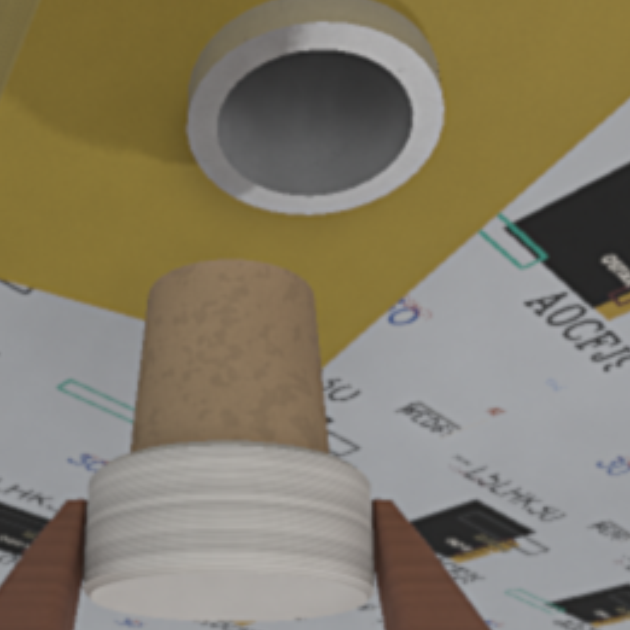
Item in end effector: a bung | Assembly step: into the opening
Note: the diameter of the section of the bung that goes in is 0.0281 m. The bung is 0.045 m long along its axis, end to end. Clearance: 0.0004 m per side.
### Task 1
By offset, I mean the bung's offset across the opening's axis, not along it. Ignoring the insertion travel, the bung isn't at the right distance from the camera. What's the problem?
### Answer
It's too far from the camera.
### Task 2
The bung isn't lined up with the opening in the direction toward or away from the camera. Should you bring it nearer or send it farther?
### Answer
Nearer
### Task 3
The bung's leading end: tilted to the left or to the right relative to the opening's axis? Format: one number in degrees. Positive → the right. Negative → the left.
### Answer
1
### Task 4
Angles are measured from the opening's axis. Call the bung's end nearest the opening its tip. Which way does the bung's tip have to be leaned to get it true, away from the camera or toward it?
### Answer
Away
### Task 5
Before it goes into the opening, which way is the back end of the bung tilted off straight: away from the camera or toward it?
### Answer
The back end is tilted 9° away from the camera.
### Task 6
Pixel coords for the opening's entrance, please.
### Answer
(314, 129)
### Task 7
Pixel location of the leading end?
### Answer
(231, 301)
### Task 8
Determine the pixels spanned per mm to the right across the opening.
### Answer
6.8
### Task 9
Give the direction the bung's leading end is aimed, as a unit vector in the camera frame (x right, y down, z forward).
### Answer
[0.01, -0.94, 0.33]
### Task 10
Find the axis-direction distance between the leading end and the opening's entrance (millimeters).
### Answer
21.1
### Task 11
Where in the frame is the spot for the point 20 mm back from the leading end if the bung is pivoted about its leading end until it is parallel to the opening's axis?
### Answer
(231, 416)
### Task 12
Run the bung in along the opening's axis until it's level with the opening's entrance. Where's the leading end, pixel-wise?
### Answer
(231, 194)
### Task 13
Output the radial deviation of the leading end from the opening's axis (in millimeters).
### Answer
18.6
